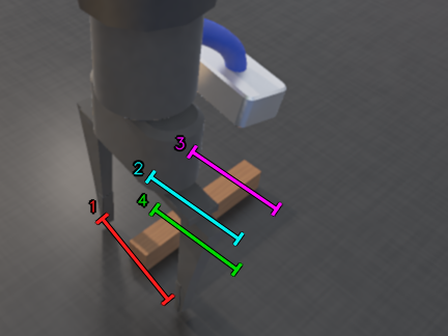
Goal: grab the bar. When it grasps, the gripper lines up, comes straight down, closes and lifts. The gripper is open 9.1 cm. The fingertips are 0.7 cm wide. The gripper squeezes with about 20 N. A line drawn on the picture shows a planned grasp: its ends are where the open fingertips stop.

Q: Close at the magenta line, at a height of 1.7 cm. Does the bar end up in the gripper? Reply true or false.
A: true
